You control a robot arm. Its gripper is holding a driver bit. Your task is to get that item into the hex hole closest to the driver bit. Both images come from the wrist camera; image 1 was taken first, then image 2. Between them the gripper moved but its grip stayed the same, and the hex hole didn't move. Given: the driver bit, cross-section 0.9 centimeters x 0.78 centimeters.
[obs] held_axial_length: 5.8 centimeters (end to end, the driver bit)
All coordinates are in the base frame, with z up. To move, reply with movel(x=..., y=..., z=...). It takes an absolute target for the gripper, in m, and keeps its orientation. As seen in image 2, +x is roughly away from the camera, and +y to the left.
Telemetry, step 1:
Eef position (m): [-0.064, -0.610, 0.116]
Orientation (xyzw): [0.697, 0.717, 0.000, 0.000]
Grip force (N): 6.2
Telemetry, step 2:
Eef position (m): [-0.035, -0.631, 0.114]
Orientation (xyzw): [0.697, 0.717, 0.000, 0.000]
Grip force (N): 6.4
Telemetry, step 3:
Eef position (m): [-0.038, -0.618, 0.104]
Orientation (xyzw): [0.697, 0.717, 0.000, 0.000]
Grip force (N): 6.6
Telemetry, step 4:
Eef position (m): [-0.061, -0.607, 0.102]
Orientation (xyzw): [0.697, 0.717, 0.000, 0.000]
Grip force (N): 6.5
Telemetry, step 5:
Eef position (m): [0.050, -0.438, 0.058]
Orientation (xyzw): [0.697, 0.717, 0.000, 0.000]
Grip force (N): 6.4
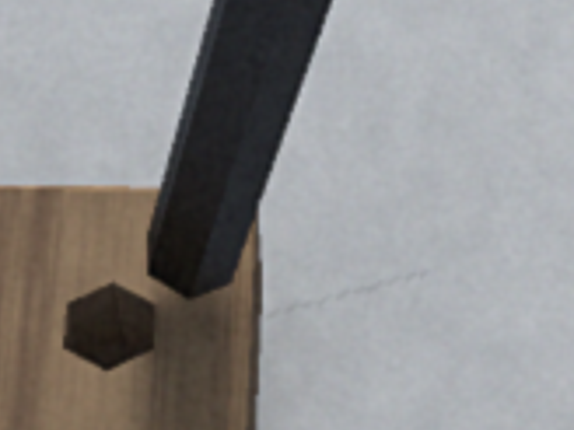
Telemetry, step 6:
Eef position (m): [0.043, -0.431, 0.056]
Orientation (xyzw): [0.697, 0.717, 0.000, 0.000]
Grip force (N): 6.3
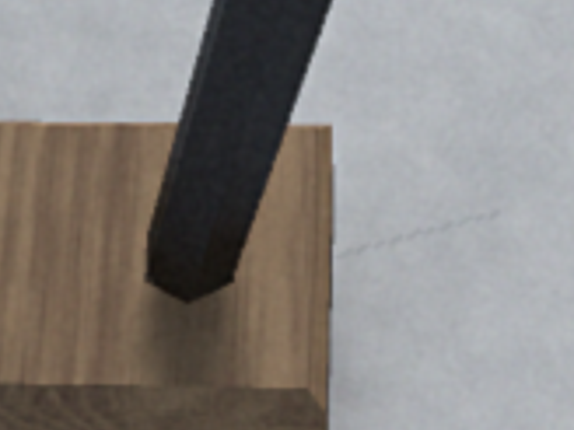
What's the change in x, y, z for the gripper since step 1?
[0.107, 0.179, -0.060]

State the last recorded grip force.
6.3 N

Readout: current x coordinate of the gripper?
0.043 m

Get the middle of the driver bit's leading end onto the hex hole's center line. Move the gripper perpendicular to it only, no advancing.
movel(x=0.044, y=-0.431, z=0.056)
